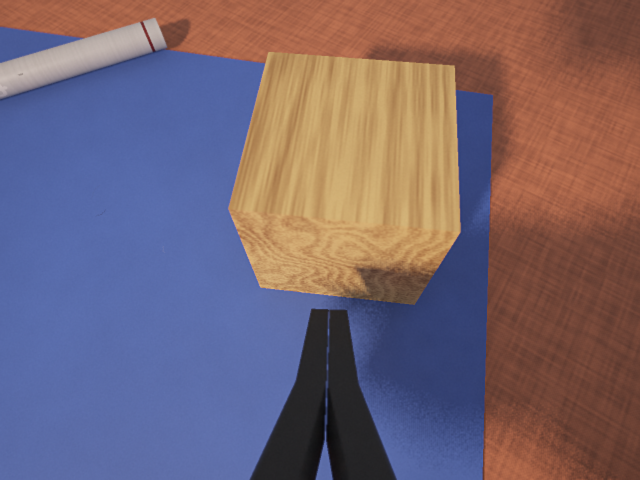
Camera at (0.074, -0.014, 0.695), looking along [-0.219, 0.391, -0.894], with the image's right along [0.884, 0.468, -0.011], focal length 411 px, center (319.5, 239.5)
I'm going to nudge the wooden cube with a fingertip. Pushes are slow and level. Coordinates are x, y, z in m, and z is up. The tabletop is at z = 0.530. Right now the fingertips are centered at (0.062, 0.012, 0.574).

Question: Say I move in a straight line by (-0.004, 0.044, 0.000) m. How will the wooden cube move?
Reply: It slides, and turns counterclockwise by about 15° (seen from above).

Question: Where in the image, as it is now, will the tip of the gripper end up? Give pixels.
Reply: (378, 215)

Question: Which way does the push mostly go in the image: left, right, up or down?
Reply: up

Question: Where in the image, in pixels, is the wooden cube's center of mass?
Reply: (347, 188)
